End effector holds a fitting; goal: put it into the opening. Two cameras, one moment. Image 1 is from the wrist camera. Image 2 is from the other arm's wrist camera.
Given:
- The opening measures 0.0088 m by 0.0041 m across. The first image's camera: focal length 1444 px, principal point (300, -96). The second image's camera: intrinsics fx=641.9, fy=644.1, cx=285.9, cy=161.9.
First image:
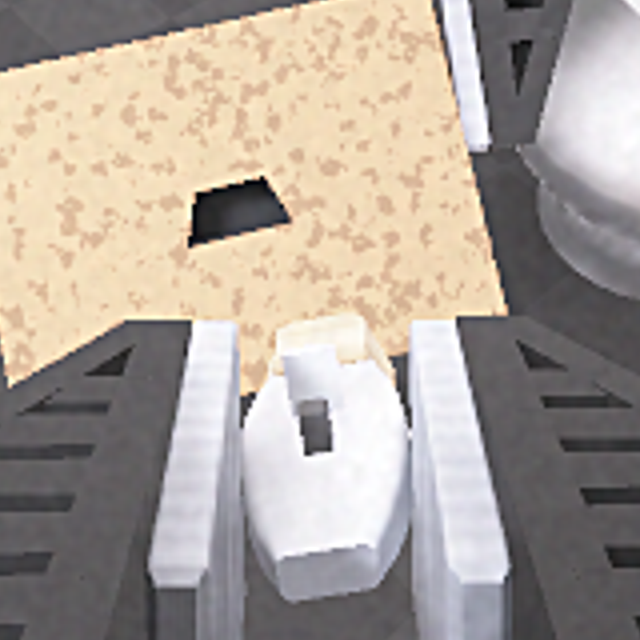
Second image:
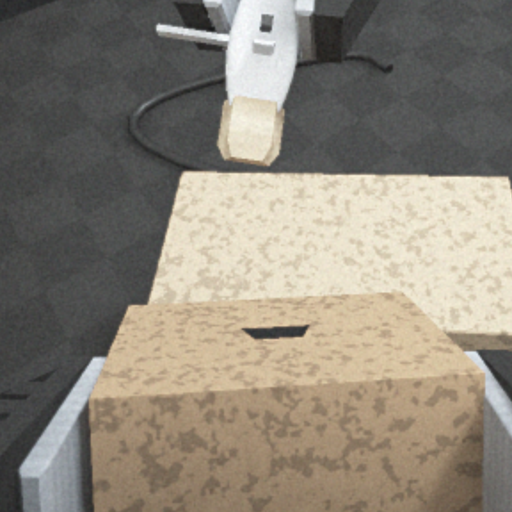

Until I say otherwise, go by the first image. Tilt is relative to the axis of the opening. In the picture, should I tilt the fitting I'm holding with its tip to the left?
Yes

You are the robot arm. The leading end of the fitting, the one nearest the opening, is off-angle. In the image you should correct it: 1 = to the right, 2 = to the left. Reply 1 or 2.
2

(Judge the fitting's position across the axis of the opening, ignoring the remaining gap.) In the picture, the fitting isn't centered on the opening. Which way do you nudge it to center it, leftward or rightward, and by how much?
Leftward, 5 mm

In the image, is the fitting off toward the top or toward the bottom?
Bottom

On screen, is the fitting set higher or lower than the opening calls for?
lower

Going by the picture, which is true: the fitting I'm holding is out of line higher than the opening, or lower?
lower

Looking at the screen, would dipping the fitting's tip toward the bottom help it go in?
Yes

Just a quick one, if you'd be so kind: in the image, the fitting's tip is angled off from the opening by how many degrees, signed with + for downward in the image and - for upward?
-17.2°
